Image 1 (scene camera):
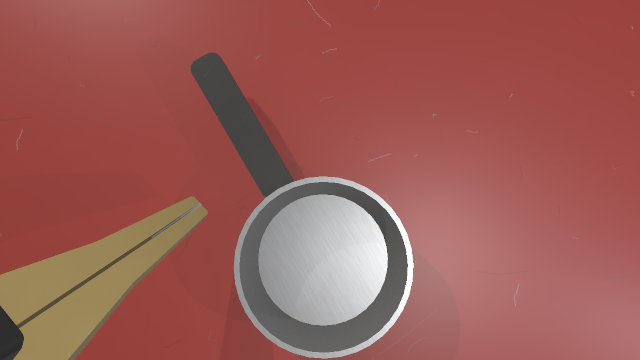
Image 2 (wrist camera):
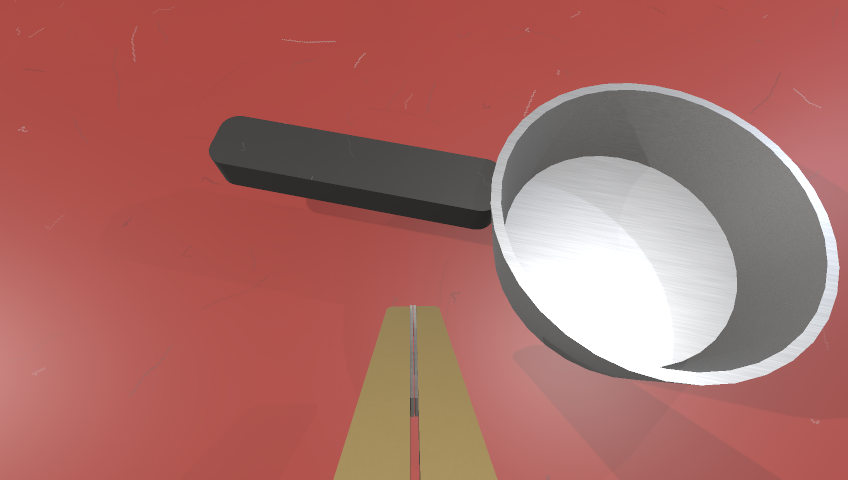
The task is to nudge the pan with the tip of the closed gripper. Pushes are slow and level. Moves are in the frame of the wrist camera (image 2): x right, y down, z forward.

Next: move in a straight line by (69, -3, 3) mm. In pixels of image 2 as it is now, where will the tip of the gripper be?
(630, 301)

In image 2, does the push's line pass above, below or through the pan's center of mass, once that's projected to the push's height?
Below it

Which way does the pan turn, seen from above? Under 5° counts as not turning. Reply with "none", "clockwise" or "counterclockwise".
counterclockwise
